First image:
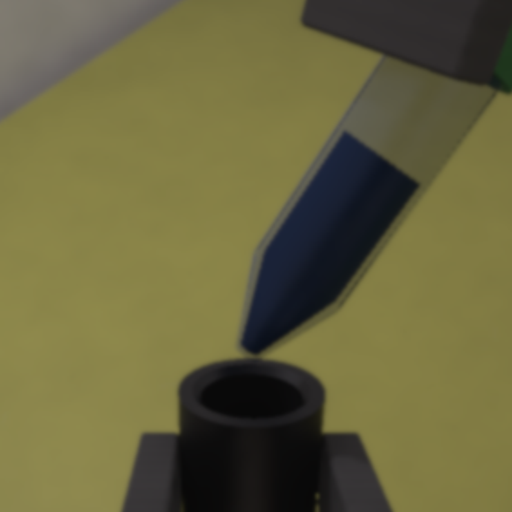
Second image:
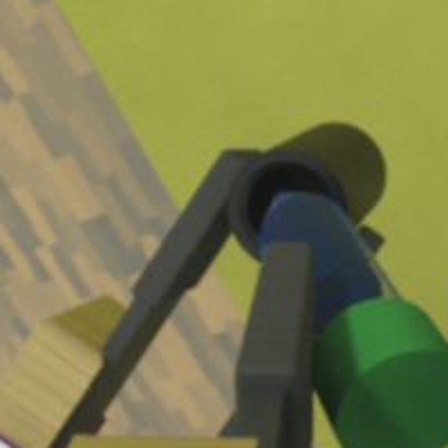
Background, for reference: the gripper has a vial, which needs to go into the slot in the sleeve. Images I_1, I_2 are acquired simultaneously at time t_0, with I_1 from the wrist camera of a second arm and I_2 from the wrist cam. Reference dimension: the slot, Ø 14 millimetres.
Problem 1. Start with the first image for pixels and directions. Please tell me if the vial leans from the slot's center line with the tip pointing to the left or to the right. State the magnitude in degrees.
32° left
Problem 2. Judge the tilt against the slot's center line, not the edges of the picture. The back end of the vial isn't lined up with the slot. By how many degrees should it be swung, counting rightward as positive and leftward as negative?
-32°
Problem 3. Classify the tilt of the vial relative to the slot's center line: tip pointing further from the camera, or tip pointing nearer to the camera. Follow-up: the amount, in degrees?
5° nearer
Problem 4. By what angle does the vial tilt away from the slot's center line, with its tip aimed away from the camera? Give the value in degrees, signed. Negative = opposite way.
-5
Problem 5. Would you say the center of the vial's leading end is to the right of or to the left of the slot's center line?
left
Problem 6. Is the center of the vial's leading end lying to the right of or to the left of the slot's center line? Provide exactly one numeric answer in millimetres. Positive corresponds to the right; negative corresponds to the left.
-1
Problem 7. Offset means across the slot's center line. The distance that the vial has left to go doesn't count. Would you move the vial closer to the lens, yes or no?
Yes
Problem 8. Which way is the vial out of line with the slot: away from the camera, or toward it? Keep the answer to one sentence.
It is out of line away from the camera.
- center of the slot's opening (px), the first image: (251, 389)
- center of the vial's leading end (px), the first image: (245, 354)
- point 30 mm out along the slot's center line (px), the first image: (257, 161)
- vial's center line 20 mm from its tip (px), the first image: (332, 228)
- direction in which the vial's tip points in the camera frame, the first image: [-0.54, 0.75, 0.38]
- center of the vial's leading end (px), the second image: (283, 200)
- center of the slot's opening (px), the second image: (286, 211)
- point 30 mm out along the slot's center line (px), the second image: (225, 257)
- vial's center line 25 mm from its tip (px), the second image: (329, 279)
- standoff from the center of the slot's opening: 4 mm
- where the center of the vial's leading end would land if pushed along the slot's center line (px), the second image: (290, 195)
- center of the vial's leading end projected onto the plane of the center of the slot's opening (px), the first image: (245, 381)
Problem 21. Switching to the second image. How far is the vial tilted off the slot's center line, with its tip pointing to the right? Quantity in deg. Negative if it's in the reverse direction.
-29
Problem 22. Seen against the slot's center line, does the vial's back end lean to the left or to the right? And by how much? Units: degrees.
29° right
